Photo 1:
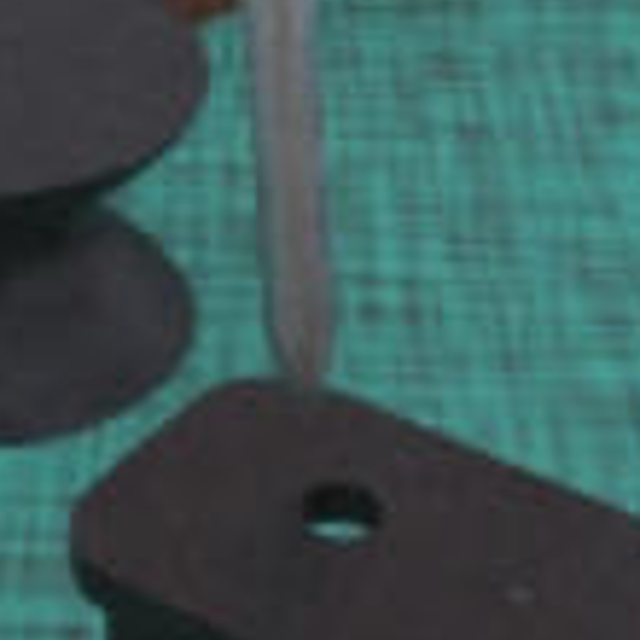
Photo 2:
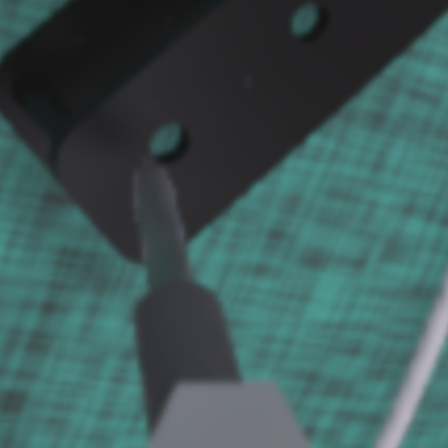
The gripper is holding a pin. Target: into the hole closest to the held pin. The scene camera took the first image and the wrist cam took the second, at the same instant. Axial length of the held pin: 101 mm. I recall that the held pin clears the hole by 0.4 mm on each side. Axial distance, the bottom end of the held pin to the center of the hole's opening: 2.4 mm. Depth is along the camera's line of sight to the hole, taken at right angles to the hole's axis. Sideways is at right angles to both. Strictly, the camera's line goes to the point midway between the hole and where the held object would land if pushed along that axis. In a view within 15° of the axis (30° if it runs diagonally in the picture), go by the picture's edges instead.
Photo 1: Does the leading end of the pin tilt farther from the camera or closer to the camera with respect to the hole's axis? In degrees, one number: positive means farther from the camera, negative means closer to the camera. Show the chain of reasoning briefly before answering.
If it were straight, the pin would be seen about 55° from end-on
It's seen about 73° from end-on
Its rear end leans 73 - 55 = 18° farther from the camera, so its leading end points closer to the camera
Answer: -18
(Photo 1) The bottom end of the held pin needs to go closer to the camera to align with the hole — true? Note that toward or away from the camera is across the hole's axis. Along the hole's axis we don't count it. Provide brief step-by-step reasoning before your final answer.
Photo 1: leading end at (309, 441), hole at (341, 509)
Photo 2: leading end at (146, 159), hole at (170, 144)
Let g be the gap along the axis, d the offset away from photo 1's camera, and s the offset to the right in photo 1
s ≈ -2.3 mm
In photo 1 it looks 4.2 mm out along the axis: 0.8 g + 0.59 d = 4.2
In photo 2 it looks -1.0 mm out along the axis: 0.57 g - 0.77 d - 0.3 s = -1.0
Solving: g = 2.3 mm, d = 3.9 mm
Answer: Yes
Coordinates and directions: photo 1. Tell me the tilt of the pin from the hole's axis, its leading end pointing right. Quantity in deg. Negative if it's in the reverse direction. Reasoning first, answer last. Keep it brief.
Leading end at (309, 441)
20 mm back along its center line: (287, 143)
If it were straight, that would be at (322, 179)
The difference has a component of 37.6 px left
At about 15.27 px/mm, that's 37.6 / 15.27 = 2.5 mm
Its rear end leans asin(2.5 / 20) = 7° that way, so its leading end points right
Answer: +7
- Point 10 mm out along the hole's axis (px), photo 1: (348, 380)
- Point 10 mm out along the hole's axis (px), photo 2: (204, 174)
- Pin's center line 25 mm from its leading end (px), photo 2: (164, 250)
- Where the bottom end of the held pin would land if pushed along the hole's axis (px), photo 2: (139, 152)
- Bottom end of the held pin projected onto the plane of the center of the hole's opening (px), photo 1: (307, 470)
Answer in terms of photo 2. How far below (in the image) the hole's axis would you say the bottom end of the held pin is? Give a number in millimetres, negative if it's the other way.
+3.6
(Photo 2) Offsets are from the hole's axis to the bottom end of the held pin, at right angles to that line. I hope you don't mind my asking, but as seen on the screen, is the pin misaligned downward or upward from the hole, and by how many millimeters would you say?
Downward, 3.6 mm
